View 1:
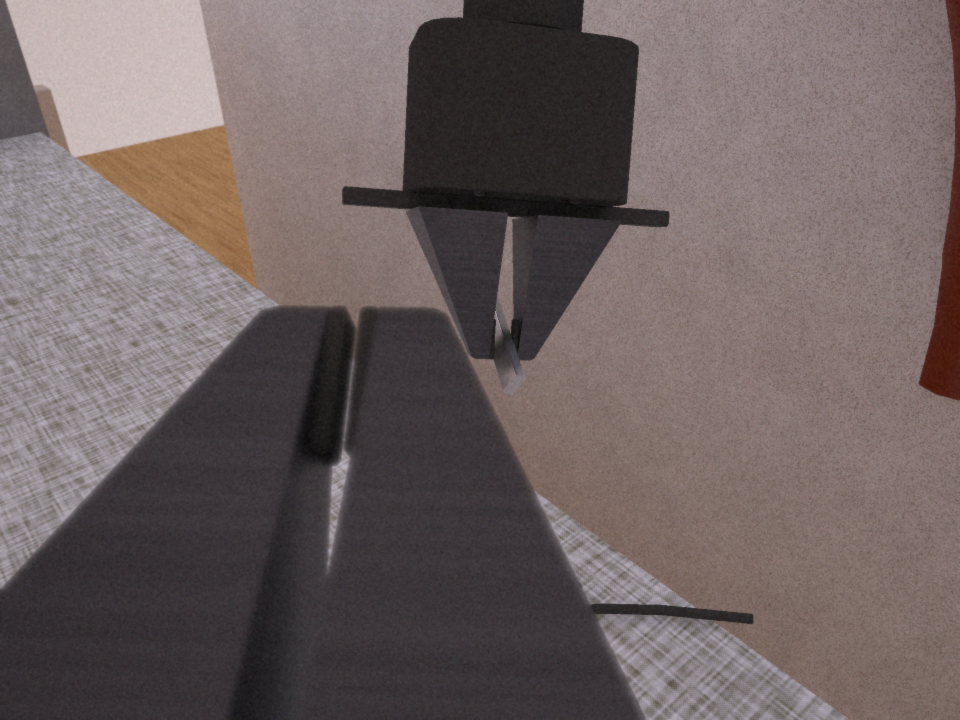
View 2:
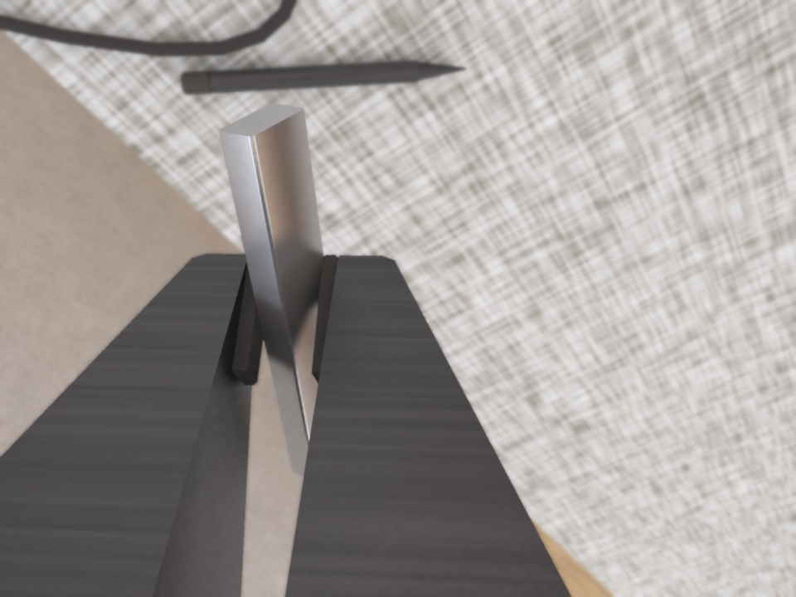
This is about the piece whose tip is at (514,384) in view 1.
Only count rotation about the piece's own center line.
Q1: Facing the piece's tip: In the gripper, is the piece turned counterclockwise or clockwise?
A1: clockwise
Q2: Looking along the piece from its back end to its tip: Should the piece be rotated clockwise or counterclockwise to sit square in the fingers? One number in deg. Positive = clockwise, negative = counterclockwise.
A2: 25
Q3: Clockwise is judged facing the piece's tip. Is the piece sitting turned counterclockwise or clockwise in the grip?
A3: clockwise
